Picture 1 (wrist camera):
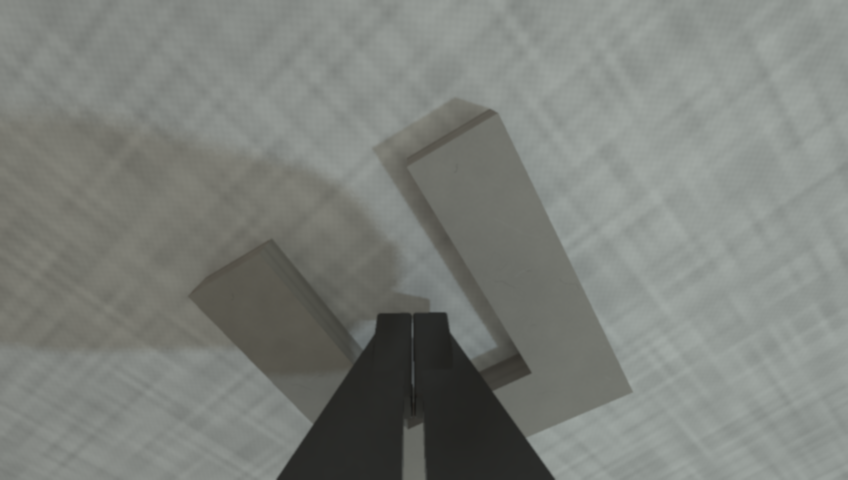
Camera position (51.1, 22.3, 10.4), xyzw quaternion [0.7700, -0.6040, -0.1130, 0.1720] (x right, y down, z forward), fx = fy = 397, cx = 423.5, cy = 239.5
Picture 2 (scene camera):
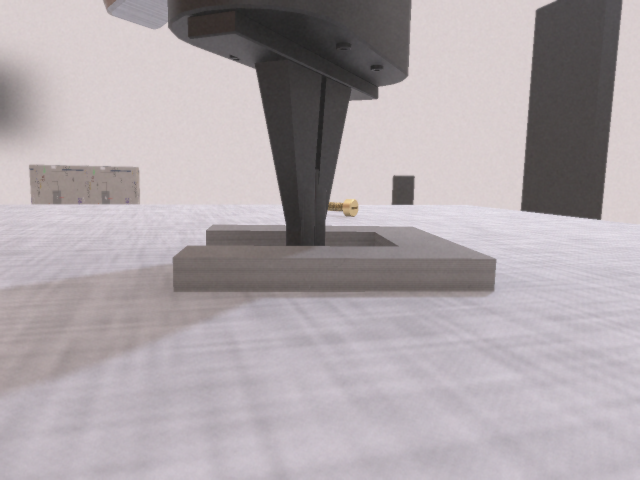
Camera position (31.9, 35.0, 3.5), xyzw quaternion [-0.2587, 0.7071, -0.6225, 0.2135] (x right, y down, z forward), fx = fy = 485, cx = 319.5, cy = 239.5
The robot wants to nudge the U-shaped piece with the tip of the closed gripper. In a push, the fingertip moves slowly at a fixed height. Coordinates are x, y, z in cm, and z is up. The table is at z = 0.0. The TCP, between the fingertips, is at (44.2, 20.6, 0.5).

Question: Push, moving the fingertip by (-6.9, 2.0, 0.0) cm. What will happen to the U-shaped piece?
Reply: It slides, and turns counterclockwise by about 30° (seen from above).
